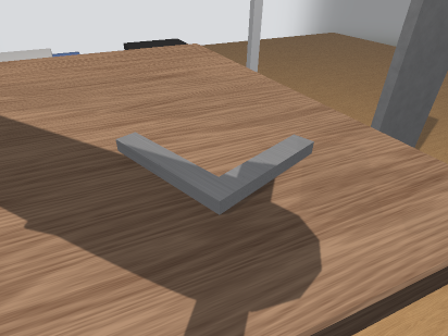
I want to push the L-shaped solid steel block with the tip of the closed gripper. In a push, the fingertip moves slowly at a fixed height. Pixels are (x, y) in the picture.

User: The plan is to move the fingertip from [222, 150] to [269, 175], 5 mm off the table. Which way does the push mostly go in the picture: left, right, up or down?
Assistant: right

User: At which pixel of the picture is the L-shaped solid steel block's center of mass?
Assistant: [214, 165]

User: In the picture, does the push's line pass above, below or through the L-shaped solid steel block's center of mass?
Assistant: Above it

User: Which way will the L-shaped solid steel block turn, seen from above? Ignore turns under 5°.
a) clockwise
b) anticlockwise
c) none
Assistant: a
